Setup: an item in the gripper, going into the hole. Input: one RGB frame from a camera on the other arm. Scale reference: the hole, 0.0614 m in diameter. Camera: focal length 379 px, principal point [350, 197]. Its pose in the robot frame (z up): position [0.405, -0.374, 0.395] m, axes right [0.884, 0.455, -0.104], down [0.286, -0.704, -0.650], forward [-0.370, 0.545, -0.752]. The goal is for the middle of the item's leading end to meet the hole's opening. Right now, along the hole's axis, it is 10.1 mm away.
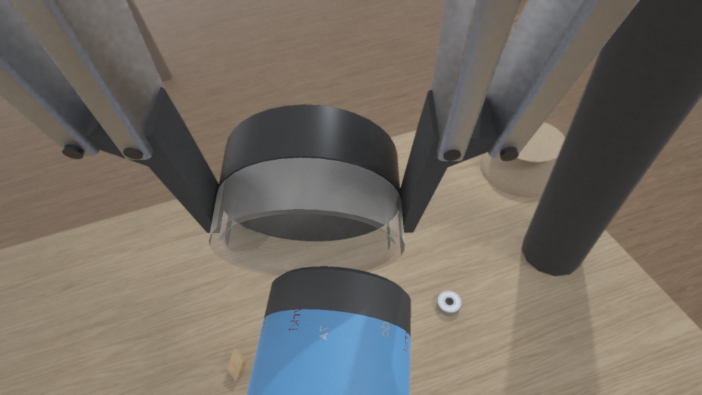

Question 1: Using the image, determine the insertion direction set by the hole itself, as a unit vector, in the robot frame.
[-0.44, 0.87, 0.22]
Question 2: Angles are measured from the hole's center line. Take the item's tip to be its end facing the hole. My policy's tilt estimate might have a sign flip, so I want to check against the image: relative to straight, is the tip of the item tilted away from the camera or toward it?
The tip is tilted away from the camera.
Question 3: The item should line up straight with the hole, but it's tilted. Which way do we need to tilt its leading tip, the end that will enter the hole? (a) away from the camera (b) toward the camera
b
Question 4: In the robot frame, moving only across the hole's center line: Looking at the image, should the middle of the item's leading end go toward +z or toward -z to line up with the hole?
+z
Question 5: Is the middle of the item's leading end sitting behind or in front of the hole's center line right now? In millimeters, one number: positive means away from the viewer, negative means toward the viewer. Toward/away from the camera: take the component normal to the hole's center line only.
20
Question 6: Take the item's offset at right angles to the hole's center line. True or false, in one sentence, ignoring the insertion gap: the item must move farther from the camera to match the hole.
False, it must not move farther from the camera.
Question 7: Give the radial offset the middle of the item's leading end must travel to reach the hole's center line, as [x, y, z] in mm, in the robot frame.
[-6.2, -8.5, 21.7]
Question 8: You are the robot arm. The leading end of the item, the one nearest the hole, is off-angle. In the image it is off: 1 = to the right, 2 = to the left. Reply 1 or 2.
1
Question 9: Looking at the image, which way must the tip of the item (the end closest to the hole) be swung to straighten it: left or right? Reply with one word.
left
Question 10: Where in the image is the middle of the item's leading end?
[341, 292]
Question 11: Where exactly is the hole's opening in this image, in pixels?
[309, 251]
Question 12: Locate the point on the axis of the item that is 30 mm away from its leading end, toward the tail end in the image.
[331, 371]
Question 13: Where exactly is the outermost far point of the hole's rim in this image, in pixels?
[311, 275]
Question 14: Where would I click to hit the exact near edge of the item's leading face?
[345, 267]
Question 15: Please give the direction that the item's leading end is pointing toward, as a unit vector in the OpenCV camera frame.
[0.10, -0.83, 0.55]
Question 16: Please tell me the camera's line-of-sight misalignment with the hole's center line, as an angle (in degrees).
70 degrees
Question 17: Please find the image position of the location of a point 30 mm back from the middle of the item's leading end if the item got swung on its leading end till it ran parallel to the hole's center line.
[341, 372]
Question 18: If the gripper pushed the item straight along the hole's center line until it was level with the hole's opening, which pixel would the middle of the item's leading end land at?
[341, 268]
